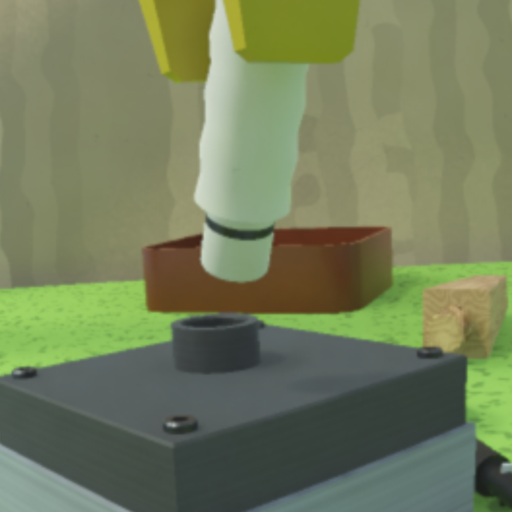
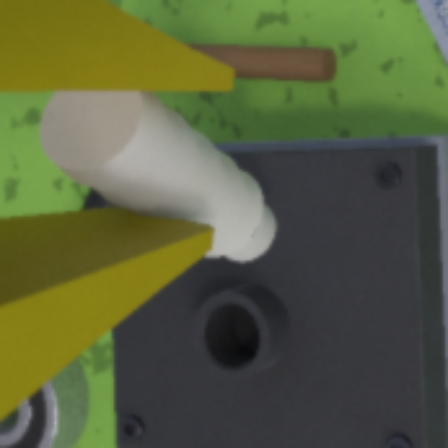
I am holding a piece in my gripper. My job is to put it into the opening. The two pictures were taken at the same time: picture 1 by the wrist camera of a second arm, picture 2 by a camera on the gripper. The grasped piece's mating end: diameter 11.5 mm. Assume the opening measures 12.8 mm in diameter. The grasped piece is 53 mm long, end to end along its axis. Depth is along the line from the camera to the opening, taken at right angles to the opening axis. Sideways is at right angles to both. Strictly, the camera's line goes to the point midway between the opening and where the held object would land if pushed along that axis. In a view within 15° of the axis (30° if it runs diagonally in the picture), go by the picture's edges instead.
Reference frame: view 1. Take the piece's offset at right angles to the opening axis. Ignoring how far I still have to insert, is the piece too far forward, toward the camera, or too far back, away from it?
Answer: It's too far forward.

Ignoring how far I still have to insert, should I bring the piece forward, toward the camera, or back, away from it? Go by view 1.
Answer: I should bring it back.

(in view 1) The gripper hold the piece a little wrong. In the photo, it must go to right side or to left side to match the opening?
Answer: Left side

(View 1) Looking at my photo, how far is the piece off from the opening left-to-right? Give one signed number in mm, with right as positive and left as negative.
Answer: +4.3 mm

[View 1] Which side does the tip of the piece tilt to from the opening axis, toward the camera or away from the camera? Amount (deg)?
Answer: away, 23°

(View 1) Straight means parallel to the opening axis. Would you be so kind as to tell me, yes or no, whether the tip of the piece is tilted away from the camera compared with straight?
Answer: Yes
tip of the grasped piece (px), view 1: [234, 265]
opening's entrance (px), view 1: [214, 321]
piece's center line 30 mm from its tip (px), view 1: [255, 98]
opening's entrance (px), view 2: [230, 336]
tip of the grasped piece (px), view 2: [247, 231]
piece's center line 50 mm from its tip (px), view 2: [102, 126]
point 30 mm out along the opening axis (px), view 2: [136, 378]
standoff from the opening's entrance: 14.0 mm
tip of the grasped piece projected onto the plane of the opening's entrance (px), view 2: [283, 222]
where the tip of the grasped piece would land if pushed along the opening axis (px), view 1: [238, 345]
